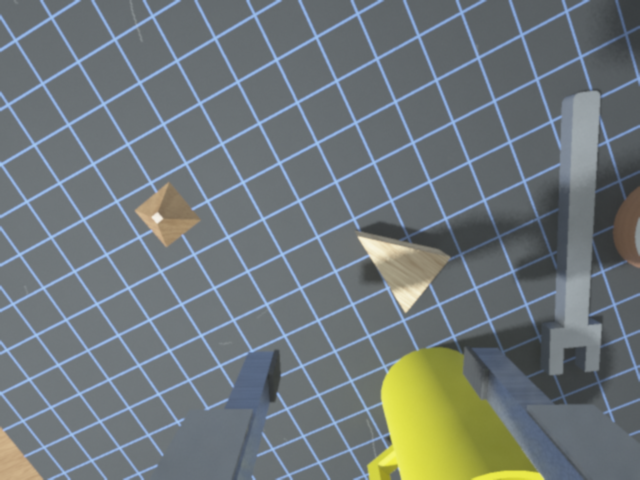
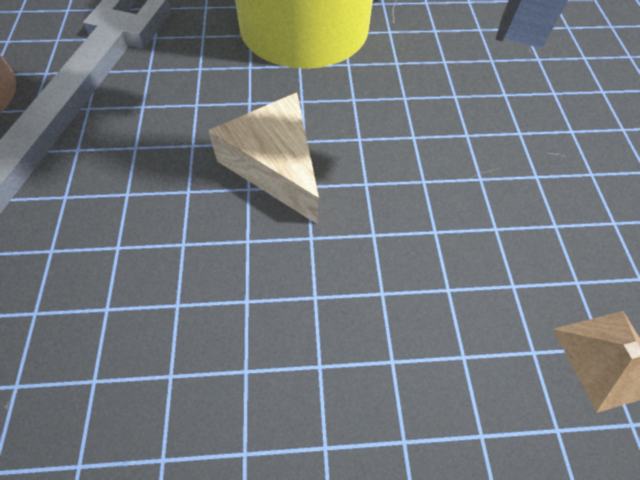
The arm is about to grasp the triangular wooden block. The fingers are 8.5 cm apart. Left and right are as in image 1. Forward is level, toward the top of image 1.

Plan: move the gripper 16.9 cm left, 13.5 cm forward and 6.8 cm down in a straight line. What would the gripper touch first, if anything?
Nothing
